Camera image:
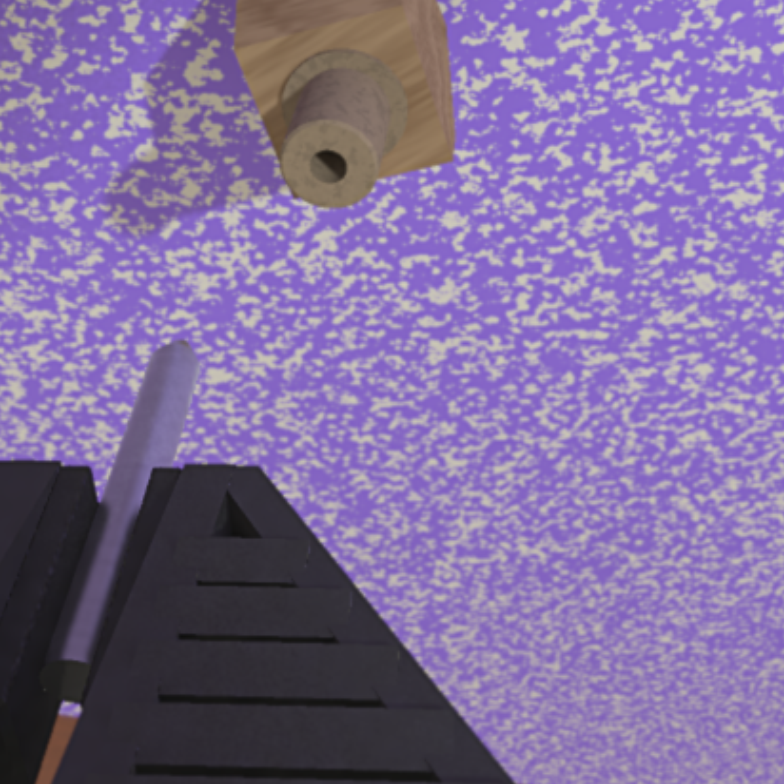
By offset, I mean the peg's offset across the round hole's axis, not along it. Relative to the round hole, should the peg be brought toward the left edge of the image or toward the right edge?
It should be brought toward the right edge.
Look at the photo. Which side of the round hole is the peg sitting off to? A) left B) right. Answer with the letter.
A
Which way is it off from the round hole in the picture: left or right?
Left
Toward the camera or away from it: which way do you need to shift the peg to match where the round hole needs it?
Away
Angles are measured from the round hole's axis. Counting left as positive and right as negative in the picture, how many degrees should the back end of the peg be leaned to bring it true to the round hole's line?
2°
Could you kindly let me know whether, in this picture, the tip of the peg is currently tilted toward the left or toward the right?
The tip is tilted toward the left.
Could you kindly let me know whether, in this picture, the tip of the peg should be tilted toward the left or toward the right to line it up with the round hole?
The tip should be tilted toward the right.
